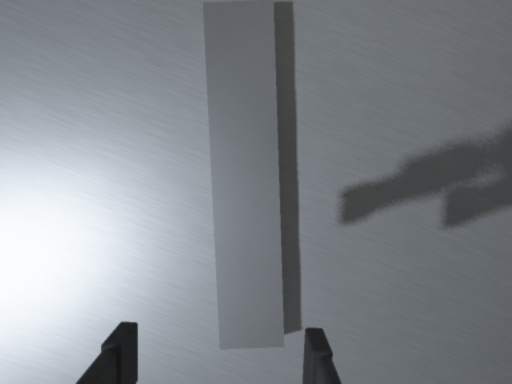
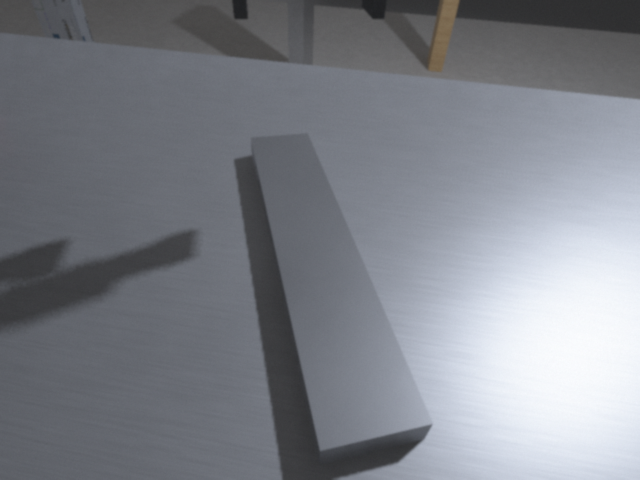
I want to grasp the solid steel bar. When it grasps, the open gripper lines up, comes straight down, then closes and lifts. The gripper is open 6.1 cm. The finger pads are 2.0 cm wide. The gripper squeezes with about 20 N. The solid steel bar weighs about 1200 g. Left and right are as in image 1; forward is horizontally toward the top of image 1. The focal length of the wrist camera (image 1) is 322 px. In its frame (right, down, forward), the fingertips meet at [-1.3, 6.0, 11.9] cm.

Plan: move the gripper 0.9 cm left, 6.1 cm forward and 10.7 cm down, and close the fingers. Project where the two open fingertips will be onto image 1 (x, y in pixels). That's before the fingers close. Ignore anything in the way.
[179, 175] and [268, 178]

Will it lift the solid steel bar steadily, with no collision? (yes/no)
no

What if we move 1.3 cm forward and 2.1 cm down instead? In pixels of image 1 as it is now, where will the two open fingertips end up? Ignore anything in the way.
[155, 295] and [296, 300]

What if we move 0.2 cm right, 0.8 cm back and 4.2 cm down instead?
[173, 318] and [294, 322]

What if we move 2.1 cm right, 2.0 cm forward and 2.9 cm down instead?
[206, 271] and [340, 275]

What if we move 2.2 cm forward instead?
[136, 294] and [304, 299]
